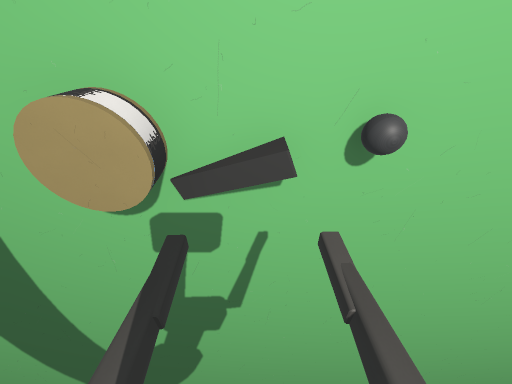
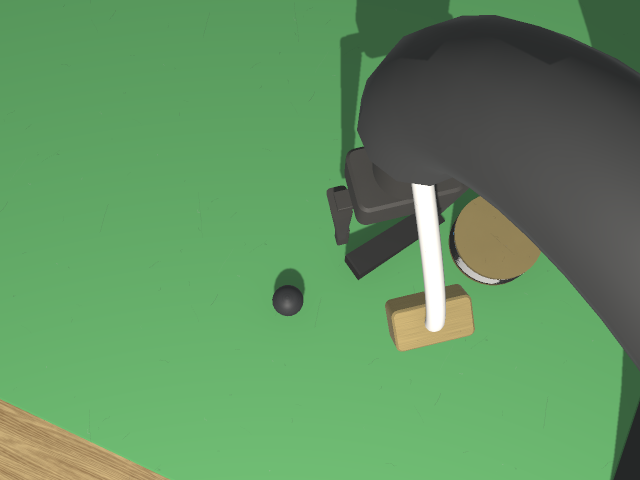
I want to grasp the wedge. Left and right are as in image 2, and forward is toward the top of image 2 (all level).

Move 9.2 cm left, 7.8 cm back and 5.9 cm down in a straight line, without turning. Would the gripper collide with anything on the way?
No
